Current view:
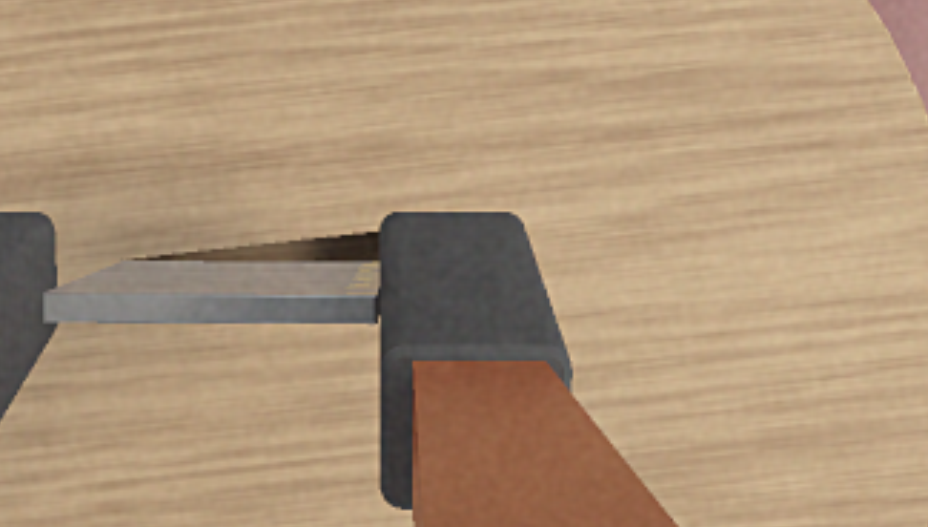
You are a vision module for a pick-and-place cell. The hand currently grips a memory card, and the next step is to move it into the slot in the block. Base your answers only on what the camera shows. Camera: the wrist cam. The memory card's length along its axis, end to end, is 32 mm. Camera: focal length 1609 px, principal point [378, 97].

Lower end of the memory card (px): [254, 272]
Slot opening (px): [253, 260]
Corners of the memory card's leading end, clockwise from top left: [123, 260], [385, 261], [385, 285], [123, 283]
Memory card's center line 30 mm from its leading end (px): [212, 306]
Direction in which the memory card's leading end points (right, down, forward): [0.02, 0.03, 1.00]
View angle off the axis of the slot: 7°
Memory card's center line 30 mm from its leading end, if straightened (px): [212, 306]
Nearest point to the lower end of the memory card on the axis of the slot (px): [243, 267]
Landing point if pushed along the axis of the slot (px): [263, 265]
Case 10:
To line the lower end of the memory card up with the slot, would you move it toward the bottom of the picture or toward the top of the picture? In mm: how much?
Up, 0.5 mm
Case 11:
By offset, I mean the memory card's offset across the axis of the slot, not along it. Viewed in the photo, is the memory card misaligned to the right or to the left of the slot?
Right
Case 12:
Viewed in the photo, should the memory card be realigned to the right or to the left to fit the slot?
Left
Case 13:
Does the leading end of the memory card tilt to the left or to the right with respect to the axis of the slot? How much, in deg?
0°
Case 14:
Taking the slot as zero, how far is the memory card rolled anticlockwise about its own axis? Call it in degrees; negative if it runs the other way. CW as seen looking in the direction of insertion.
-7
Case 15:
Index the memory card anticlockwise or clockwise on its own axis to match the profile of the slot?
Anticlockwise
